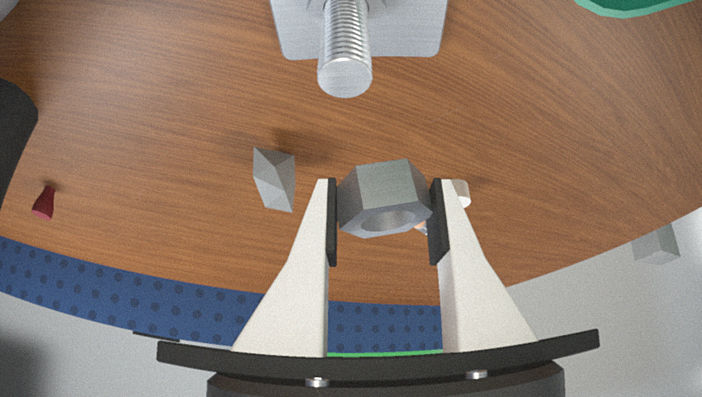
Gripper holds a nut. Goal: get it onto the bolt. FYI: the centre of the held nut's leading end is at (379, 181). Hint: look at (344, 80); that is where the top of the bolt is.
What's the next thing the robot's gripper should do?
Swing the nut's tail end 9° left and 3° closer to the camera, pivoting on its leading end. Shift the nut 10 mm left and 27 mm closer to the camera. Then push it straight on.
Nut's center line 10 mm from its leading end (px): (385, 210)
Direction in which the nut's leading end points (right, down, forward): [-0.15, -0.90, 0.41]
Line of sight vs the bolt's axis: 42°
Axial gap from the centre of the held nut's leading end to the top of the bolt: 18 mm
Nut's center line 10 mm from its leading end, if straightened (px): (381, 210)
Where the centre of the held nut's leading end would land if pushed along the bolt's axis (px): (377, 137)
